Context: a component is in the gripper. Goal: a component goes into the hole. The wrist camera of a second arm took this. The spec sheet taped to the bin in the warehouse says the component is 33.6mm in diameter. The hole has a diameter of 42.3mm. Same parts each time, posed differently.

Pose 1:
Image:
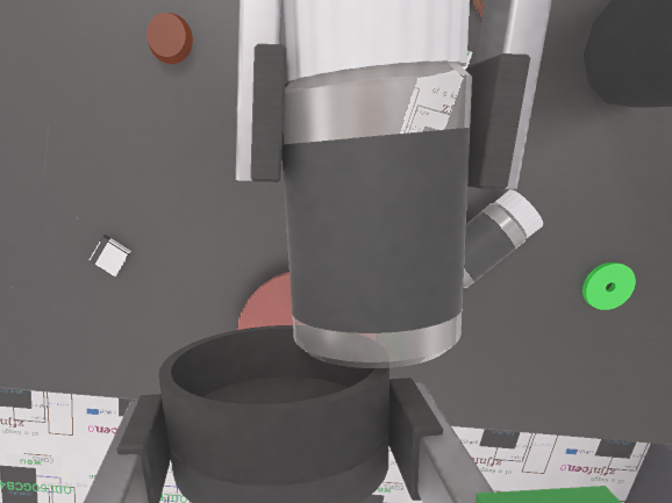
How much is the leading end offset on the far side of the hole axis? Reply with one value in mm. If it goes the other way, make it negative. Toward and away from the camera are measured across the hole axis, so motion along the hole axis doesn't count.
4
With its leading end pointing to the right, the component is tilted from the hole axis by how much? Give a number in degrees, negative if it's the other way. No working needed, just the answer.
1

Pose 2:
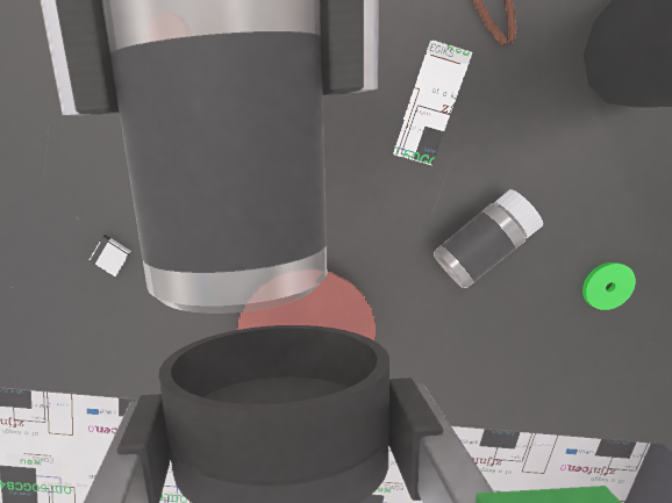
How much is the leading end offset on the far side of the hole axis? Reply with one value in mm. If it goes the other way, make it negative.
-4

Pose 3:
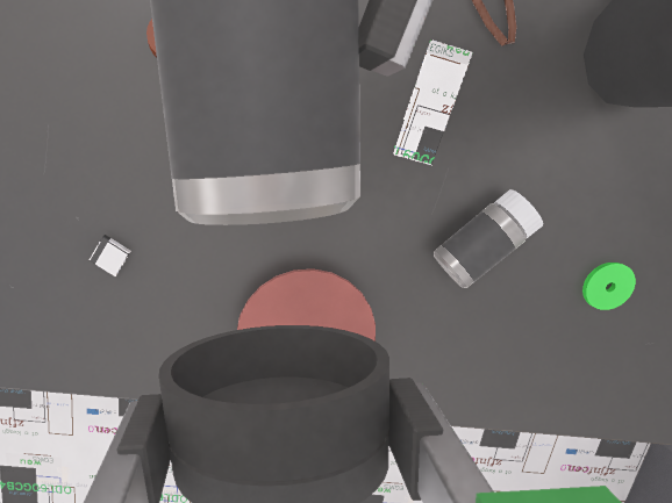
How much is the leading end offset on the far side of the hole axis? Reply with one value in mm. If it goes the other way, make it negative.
-3
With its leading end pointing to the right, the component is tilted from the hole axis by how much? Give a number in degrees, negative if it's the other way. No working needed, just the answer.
0

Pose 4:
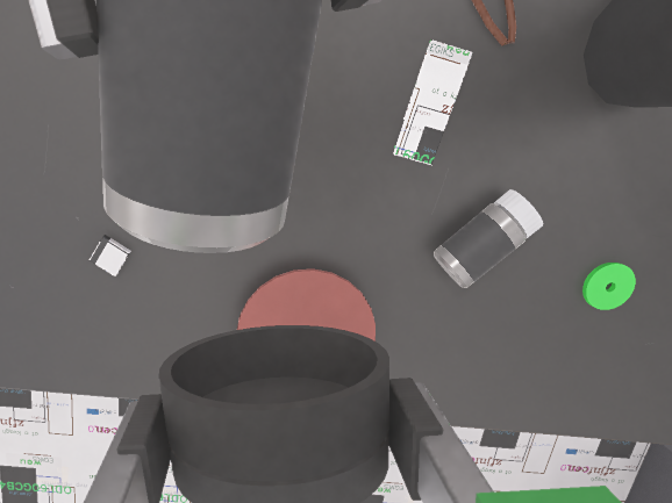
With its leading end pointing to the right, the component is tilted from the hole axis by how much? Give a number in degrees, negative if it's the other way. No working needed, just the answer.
-11

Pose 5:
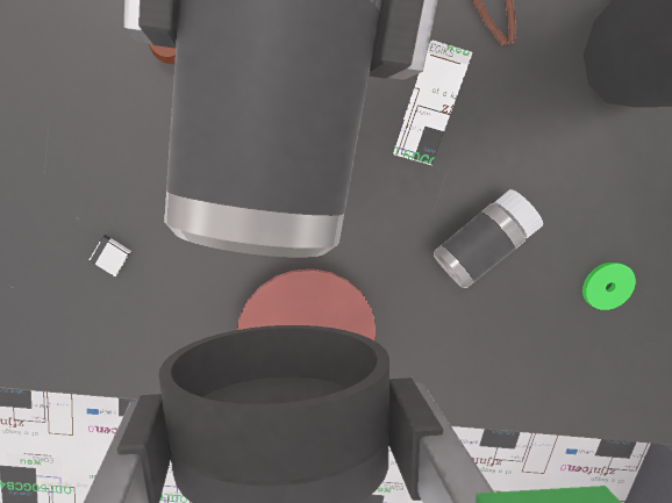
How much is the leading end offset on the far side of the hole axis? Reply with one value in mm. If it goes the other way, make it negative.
1
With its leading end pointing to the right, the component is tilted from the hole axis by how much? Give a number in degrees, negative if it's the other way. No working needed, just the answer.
-11

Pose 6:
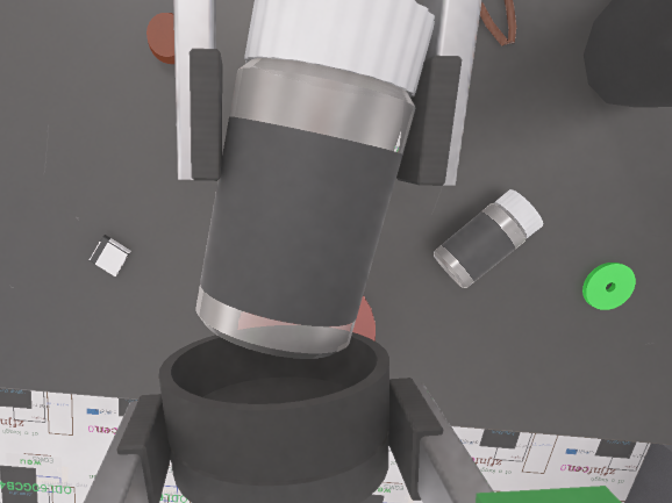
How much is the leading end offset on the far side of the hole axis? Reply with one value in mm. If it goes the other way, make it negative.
7
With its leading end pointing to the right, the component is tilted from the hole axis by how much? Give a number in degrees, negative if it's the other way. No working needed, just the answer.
-16

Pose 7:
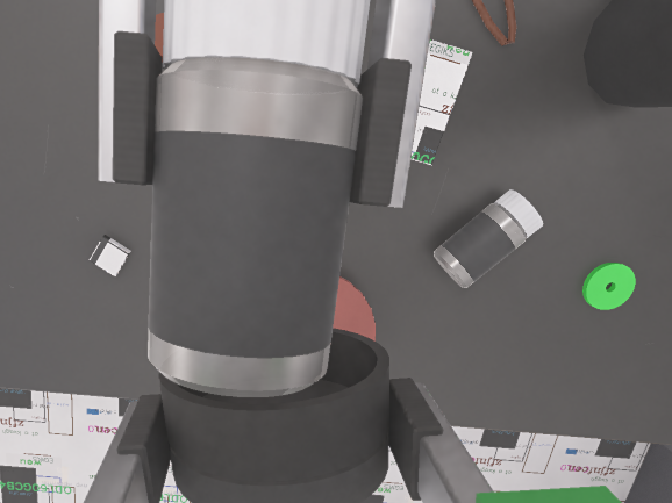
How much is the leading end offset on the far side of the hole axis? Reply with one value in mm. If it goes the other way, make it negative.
-10
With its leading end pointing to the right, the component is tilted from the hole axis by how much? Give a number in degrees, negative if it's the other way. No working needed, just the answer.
-9

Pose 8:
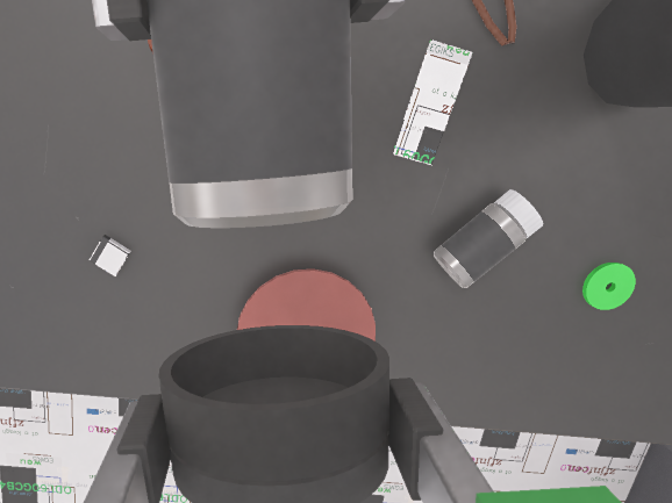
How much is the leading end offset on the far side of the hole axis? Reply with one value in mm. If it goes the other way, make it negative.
0
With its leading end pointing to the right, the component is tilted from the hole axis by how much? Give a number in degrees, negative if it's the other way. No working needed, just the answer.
0
